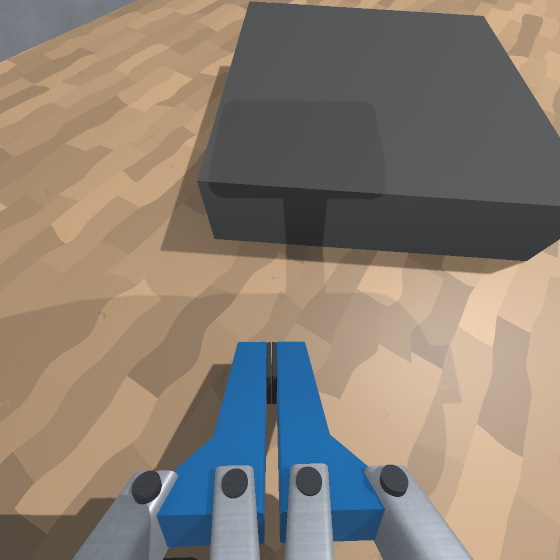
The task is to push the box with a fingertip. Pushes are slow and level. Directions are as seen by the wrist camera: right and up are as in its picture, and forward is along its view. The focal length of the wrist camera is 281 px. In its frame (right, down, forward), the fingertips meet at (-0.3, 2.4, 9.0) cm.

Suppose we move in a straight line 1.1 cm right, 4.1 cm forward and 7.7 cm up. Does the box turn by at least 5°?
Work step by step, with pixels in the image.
The push goes from (271, 355) to (296, 166).
In the image, it goes mostly up.
The center of mass is at (367, 112). Projected to the push's height, it's at (364, 122).
The push's line passes left of the center of mass.
Pushing up, left of the center of mass, turns it clockwise.
Answer: Yes.

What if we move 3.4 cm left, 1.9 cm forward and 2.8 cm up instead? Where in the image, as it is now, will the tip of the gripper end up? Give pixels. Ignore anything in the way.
(186, 270)

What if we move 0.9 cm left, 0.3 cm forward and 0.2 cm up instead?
(245, 346)
